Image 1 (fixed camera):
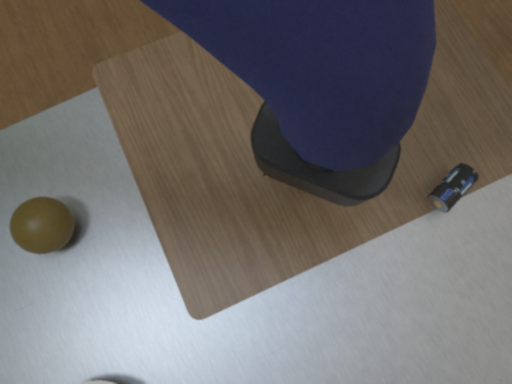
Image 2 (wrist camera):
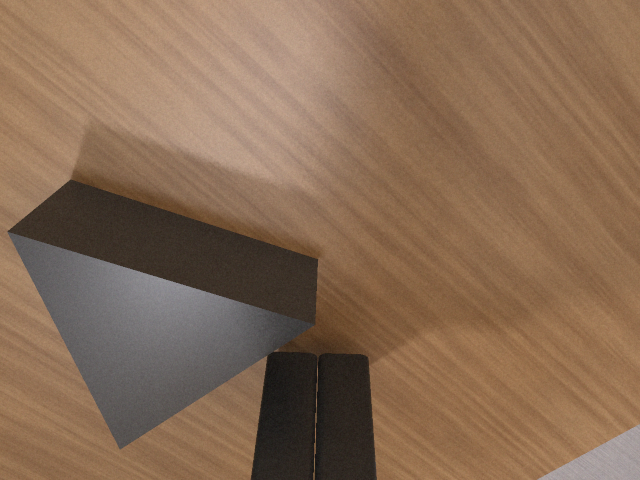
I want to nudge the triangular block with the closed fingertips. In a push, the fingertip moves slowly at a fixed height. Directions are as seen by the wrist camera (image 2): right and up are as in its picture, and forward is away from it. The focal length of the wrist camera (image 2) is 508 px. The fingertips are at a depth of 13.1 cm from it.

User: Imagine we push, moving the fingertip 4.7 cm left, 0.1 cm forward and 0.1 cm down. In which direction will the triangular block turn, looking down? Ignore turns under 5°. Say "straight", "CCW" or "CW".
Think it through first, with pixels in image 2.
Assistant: The push goes from (317, 367) to (138, 369).
In image 2, it goes mostly left.
The center of mass is at (167, 308). Projected to the push's height, it's at (175, 290).
The push's line passes below the center of mass.
Pushing left, below the center of mass, turns it clockwise.
Answer: CW
